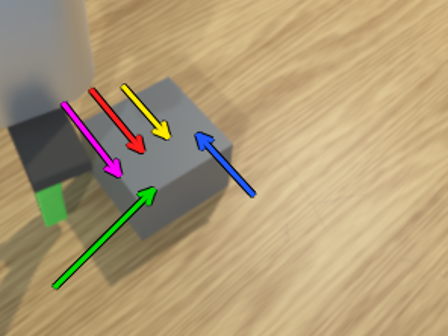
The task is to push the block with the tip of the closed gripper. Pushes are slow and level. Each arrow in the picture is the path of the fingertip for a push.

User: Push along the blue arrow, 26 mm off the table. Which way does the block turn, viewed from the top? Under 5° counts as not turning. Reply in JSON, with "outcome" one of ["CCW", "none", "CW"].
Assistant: {"outcome": "CCW"}
